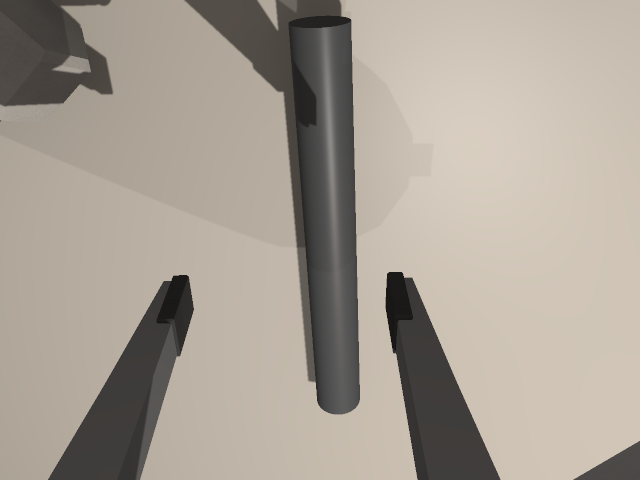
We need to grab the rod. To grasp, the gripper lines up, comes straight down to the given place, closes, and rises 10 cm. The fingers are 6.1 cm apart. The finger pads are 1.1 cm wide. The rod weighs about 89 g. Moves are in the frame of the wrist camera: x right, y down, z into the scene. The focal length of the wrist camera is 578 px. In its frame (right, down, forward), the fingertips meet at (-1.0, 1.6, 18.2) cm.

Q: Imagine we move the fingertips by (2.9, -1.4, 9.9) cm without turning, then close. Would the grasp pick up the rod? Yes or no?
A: Yes
